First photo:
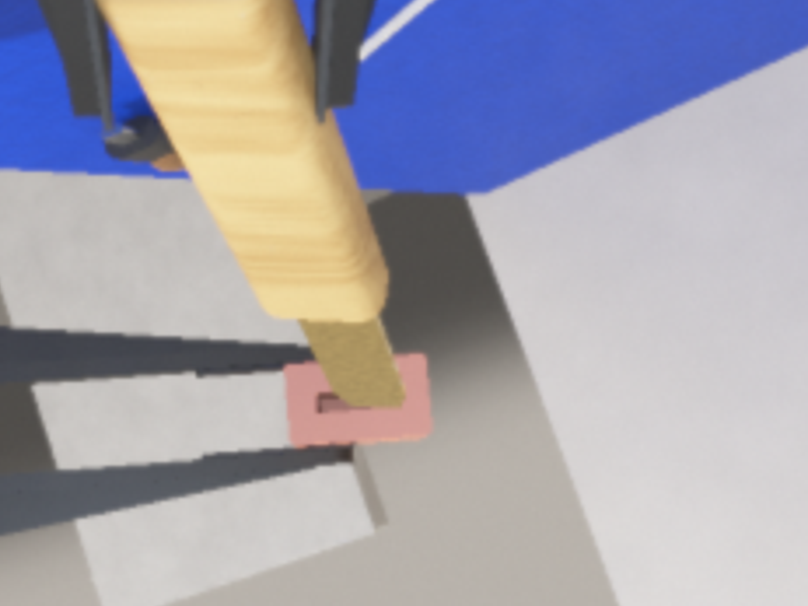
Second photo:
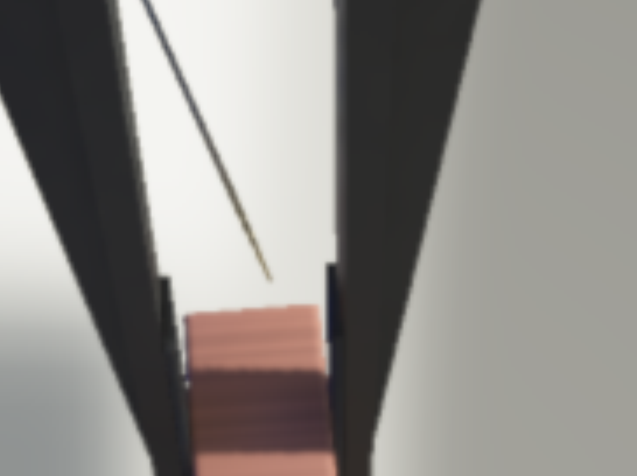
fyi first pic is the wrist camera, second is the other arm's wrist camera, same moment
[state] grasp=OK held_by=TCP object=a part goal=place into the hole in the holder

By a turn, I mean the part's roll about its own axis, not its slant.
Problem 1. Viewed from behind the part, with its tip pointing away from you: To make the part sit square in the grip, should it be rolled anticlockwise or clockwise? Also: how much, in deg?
anticlockwise, 11°

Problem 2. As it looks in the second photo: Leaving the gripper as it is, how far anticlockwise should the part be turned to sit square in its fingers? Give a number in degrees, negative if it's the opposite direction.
-11

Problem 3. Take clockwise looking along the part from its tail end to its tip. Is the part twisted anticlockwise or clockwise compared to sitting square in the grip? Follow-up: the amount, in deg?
clockwise, 11°
